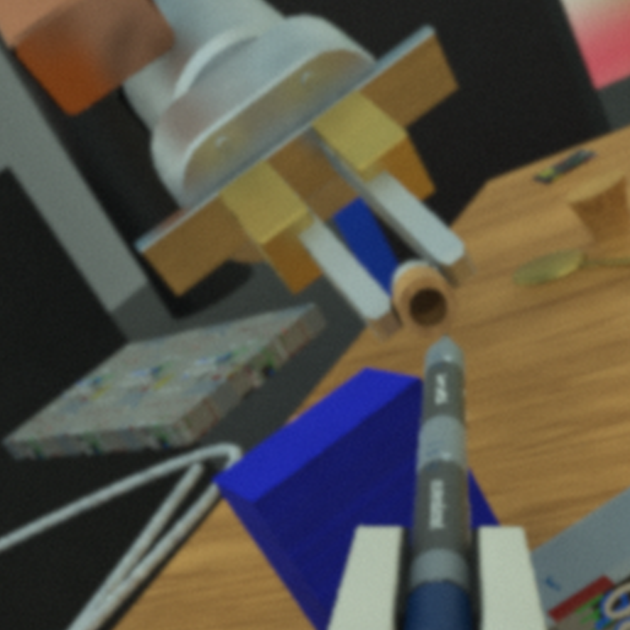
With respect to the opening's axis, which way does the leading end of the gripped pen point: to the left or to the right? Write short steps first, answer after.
Leading end at (445, 335)
50 mm back along its center line: (444, 408)
If it were straight, that would be at (470, 380)
The difference has a component of 26.2 px to the left
At about 4.95 px/mm, that's 26.2 / 4.95 = 5.3 mm
Its tail end leans asin(5.3 / 50) = 6° that way, so its leading end points to the right
Final answer: Right
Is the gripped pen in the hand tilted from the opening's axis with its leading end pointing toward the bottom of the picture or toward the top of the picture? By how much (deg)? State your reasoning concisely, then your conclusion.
Leading end at (445, 335)
50 mm back along its center line: (444, 408)
If it were straight, that would be at (470, 380)
The difference has a component of 28.1 px toward the bottom of the picture
At about 4.91 px/mm, that's 28.1 / 4.91 = 5.7 mm
Its tail end leans asin(5.7 / 50) = 7° that way, so its leading end points toward the top of the picture
Final answer: Up, 7°
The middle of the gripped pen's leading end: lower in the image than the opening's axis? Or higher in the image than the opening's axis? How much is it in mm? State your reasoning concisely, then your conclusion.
Leading end at (445, 335), opening at (428, 307)
Gap along the axis ≈ 29.0 mm
Pushed straight in, it lands at (435, 316)
Its miss has a component of 8.6 px toward the bottom of the picture
Scale that way ≈ 3.8 px/mm
Offset = 8.6 / 3.8 = 2.3 mm
Final answer: Lower, 2.3 mm
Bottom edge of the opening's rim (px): (428, 327)
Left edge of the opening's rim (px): (408, 307)
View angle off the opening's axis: 10°
